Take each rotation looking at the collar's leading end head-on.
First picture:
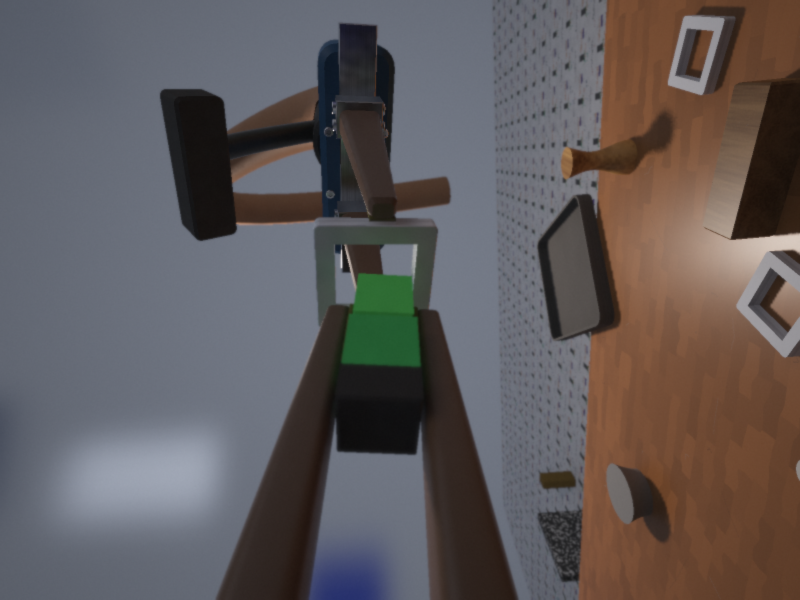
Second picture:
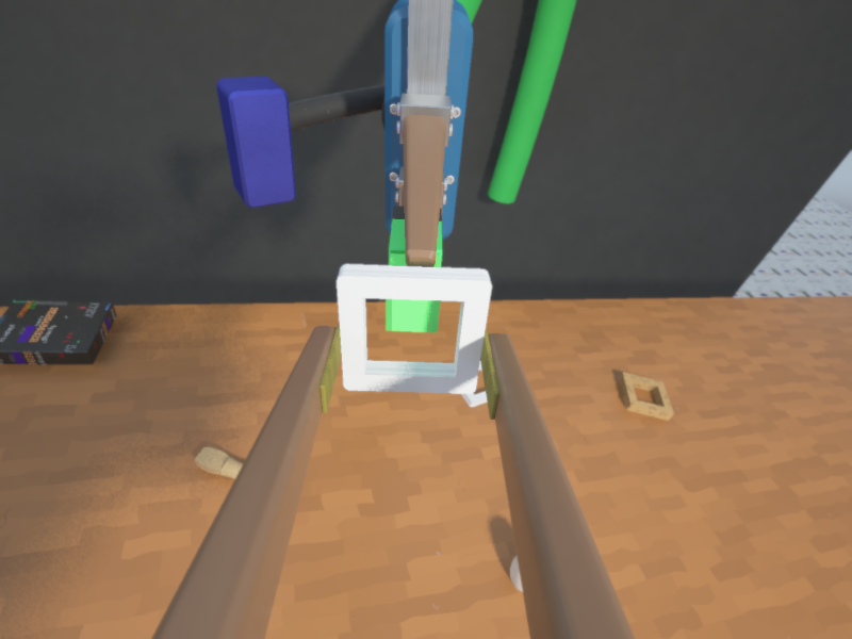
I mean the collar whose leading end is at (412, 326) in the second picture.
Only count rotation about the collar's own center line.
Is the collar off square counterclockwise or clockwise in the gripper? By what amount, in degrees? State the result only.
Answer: 0 degrees
